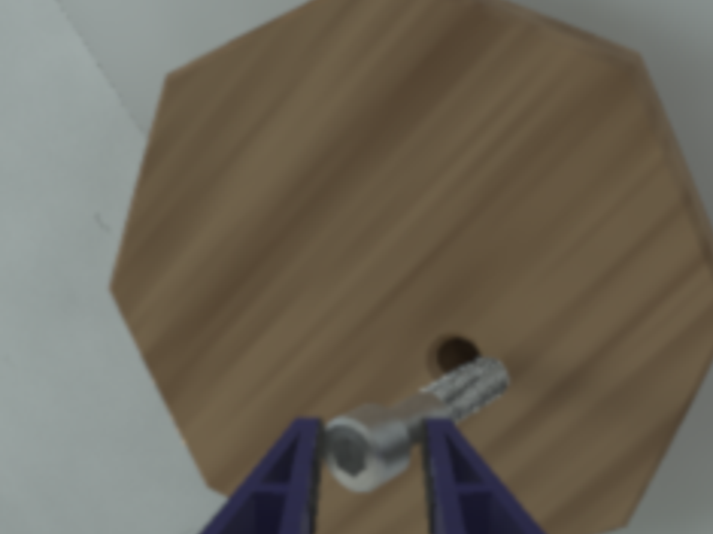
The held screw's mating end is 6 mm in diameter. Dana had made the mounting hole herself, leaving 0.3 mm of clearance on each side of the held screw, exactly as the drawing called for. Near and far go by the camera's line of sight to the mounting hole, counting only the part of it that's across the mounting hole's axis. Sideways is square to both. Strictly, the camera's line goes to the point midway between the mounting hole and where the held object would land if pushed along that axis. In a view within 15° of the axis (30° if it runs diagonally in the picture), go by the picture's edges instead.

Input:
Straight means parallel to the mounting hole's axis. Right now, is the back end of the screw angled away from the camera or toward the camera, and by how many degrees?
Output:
Away from the camera, 9 degrees
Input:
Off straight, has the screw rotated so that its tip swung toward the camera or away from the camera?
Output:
Toward the camera
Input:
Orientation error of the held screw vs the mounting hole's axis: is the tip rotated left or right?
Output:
right
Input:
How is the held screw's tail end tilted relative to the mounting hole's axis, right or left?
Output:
left
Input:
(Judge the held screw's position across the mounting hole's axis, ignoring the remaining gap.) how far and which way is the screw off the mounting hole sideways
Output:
5.0 mm right
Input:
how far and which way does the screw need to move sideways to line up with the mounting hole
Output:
5.0 mm left
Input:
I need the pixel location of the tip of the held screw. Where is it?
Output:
(491, 376)
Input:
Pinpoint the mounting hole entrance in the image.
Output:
(457, 362)
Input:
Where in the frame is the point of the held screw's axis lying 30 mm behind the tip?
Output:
(349, 456)
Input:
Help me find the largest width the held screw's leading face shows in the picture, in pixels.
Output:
42 px
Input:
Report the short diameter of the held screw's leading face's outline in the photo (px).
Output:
33 px
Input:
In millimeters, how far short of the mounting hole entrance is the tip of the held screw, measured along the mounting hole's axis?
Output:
2.7 mm
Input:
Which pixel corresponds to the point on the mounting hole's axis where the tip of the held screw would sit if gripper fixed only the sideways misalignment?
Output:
(453, 369)
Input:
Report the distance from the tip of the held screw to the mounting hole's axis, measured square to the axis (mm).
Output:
5.3 mm
